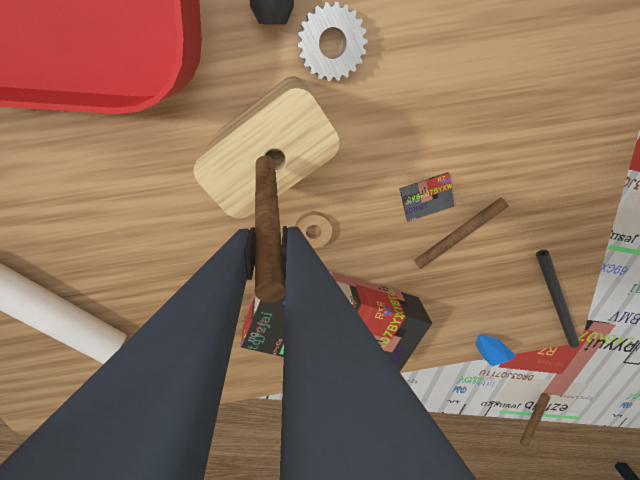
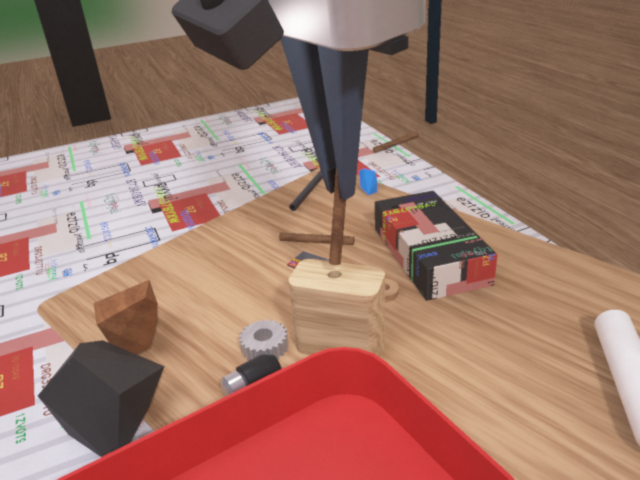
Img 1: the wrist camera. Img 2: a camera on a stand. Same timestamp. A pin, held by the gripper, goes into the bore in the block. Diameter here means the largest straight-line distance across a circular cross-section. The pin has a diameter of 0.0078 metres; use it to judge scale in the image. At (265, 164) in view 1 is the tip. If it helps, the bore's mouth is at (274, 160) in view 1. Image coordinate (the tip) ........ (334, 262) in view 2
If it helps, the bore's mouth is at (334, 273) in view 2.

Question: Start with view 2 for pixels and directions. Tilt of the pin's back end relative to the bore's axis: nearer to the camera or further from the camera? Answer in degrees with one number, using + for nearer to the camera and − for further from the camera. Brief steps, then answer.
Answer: If it were straight, the pin would be seen about 56° from end-on
It's seen about 65° from end-on
Its back end leans 65 - 56 = 9° further from the camera, so its tip points nearer to the camera
=> -9

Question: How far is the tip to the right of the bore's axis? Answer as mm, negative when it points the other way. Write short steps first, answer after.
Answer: Tip at (334, 262), bore at (334, 273)
Gap along the axis ≈ 11.4 mm
Pushed straight in, it lands at (335, 277)
Its miss has a component of 1.3 px to the right
Scale that way ≈ 1.5 px/mm
Offset = 1.3 / 1.5 = 0.9 mm
=> 0.9

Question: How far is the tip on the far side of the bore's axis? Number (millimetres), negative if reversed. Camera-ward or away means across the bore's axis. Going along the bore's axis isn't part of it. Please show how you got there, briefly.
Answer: View 2: tip at (334, 262), bore at (334, 273)
View 1: tip at (265, 164), bore at (274, 160)
Let g be the gap along the axis, d the offset away from view 2's camera, and s the offset to the right in view 2
s ≈ 0.9 mm
In view 2 it looks 7.2 mm out along the axis: 0.82 g + 0.57 d = 7.2
In view 1 it looks -3.7 mm across the axis (right is positive): 0.87 d - 0.5 s = -3.7
Solving: g = 11.4 mm, d = -3.7 mm
=> -3.7

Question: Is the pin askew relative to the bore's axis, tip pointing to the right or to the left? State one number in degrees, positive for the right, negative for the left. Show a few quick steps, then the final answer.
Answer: Tip at (334, 262)
30 mm back along its center line: (338, 219)
If it were straight, that would be at (332, 222)
The difference has a component of 6.2 px to the right
At about 1.59 px/mm, that's 6.2 / 1.59 = 3.9 mm
Its back end leans asin(3.9 / 30) = 7° that way, so its tip points to the left
=> -7
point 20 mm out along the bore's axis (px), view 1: (274, 174)
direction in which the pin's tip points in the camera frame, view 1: [-0.13, -0.63, 0.77]
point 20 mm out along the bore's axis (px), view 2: (332, 248)
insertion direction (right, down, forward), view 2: [0.07, 0.85, 0.52]
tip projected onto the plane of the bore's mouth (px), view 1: (266, 156)

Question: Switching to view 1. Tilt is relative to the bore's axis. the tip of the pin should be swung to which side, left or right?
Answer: right

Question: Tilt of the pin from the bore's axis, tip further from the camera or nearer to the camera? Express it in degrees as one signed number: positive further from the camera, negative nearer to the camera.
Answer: -11

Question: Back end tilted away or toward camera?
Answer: away
